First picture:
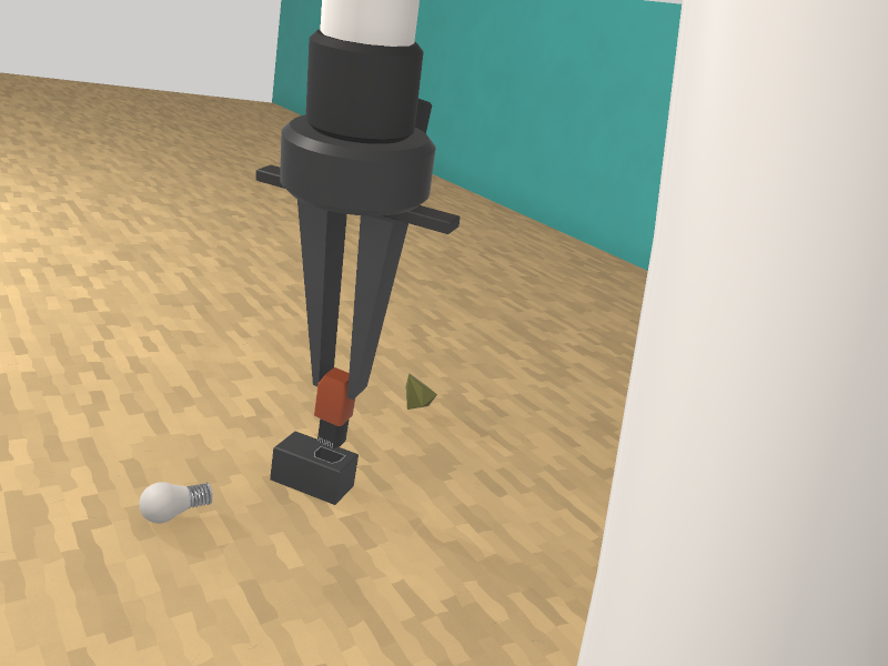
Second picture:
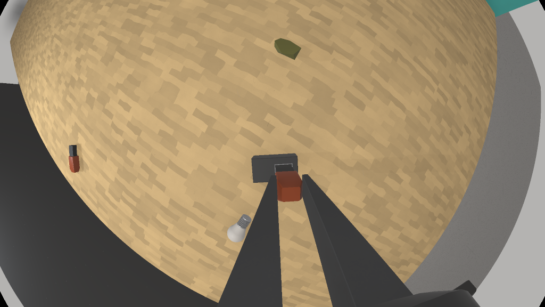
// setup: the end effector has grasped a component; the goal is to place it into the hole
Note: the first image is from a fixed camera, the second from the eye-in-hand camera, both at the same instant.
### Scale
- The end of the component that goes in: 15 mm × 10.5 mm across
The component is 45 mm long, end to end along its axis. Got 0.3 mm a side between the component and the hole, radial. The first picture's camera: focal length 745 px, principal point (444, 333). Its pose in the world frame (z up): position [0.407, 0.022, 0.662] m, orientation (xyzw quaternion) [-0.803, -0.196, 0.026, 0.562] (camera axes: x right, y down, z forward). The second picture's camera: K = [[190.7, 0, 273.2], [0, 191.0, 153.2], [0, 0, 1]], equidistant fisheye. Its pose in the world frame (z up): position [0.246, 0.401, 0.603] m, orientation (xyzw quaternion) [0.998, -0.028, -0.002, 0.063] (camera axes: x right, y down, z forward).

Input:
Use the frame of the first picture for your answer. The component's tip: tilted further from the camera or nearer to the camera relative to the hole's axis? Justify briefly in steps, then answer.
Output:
If it were straight, the component would be seen about 59° from end-on
It's seen about 52° from end-on
Its tail end leans 59 - 52 = 7° nearer to the camera, so its tip points further from the camera
Final answer: further
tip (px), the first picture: (329, 440)
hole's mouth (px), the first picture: (328, 455)
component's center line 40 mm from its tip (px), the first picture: (338, 382)
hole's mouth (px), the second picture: (283, 170)
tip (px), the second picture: (284, 172)
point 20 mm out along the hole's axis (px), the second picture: (285, 175)
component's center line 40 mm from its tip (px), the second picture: (290, 191)
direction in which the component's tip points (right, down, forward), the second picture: [-0.05, -0.23, 0.97]
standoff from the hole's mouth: 9.7 mm
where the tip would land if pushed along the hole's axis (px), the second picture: (283, 170)
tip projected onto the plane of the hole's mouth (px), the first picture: (327, 455)
